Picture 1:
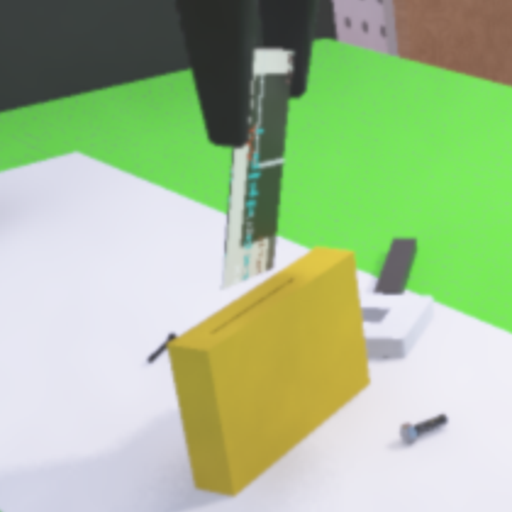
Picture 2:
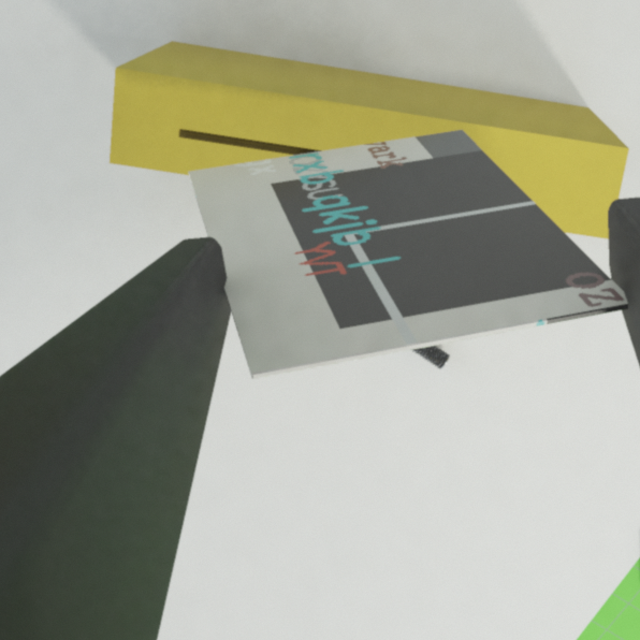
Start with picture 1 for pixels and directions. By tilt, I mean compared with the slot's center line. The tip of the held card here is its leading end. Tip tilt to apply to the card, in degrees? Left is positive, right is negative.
-14°
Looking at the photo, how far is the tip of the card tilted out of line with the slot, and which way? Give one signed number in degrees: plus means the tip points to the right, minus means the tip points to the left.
-14°
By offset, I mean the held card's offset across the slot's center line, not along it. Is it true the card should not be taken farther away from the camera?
Yes
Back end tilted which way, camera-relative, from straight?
Away from the camera.
